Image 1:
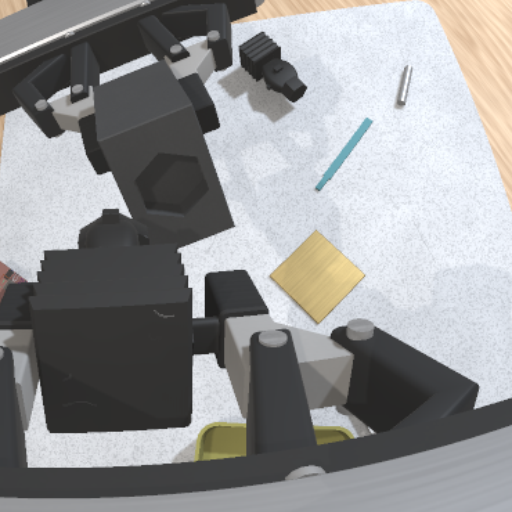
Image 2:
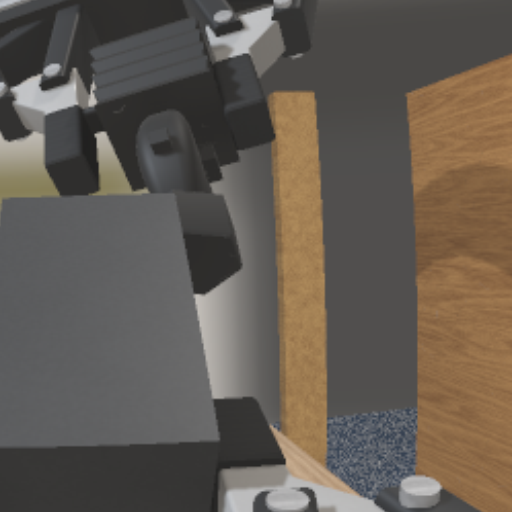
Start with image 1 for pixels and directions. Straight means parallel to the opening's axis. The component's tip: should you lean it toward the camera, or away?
toward

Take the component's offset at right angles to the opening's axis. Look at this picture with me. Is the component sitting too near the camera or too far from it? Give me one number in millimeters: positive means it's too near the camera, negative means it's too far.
-6.9 mm

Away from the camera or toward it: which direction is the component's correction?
Toward the camera.

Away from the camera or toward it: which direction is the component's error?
Away from the camera.

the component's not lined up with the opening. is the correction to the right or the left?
to the right

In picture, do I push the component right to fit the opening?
Yes

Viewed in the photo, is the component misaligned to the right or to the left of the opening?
Left

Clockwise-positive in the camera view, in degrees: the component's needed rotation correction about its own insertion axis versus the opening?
-19°
